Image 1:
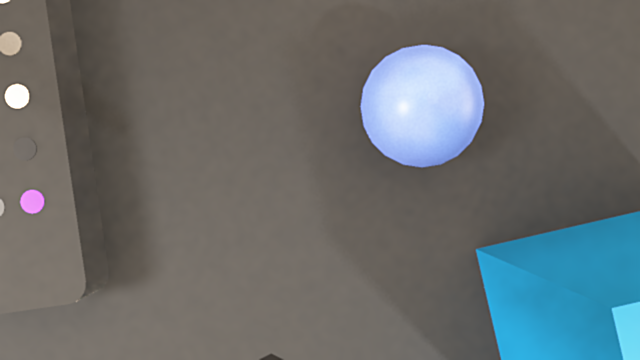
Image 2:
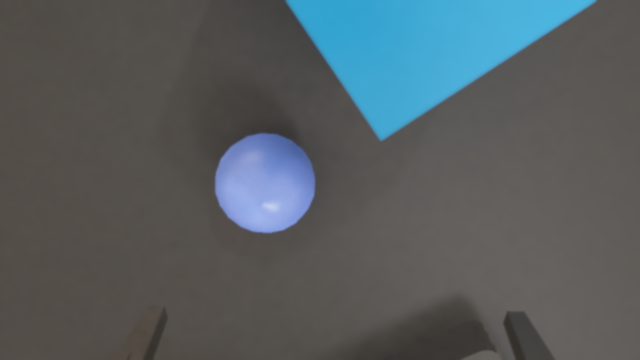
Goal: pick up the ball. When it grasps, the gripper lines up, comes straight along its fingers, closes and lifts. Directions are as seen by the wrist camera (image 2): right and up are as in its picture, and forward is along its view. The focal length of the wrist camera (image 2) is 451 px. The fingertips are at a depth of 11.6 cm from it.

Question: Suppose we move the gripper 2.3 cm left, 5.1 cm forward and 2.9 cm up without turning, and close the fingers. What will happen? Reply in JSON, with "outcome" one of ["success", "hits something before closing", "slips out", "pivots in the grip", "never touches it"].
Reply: {"outcome": "success"}

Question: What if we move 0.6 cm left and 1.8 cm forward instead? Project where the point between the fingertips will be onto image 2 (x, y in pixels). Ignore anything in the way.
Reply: (311, 296)

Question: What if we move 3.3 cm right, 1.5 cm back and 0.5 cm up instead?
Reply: (481, 310)

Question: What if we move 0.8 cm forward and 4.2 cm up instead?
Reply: (332, 151)
